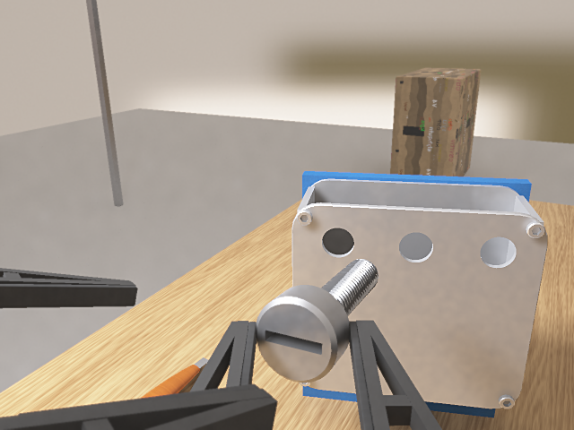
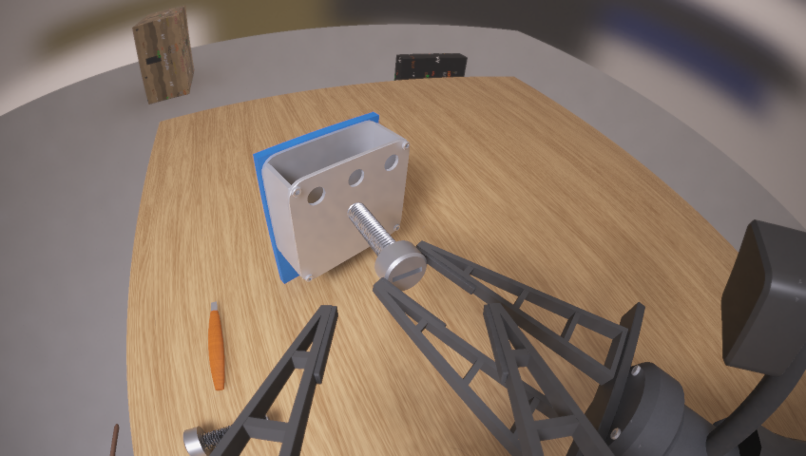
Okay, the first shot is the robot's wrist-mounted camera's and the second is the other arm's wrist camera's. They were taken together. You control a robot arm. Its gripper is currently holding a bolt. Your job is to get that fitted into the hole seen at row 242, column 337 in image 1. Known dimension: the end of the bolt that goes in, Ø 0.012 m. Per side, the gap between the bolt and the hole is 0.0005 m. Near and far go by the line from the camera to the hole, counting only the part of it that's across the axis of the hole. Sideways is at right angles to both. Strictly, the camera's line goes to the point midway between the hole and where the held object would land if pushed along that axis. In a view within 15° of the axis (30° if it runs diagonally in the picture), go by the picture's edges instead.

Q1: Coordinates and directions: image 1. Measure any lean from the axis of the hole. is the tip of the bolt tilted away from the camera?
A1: yes

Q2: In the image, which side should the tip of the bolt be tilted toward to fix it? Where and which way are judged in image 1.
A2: Left

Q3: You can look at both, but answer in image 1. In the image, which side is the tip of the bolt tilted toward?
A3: Right

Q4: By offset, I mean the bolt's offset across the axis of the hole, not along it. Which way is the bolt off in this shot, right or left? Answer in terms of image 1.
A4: It's off to the right.

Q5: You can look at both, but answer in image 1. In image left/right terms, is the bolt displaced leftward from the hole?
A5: No

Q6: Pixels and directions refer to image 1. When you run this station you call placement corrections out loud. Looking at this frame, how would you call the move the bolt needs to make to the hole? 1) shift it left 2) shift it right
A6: 1
